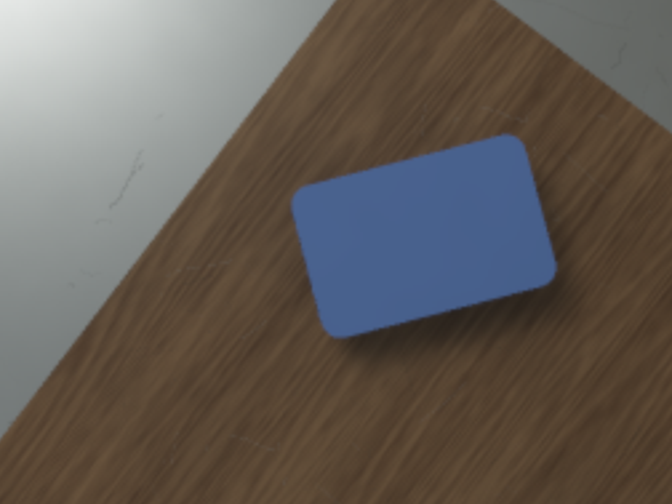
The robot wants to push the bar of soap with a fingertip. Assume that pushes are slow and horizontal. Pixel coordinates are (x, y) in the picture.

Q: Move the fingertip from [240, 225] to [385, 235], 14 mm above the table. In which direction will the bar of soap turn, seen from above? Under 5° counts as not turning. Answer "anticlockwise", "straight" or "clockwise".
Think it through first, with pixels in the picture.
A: In the picture, it goes mostly right.
The center of mass is at [419, 236].
The push's line passes through the center of mass.
Pushing right, through the center of mass, slides it with almost no turn.
Answer: straight
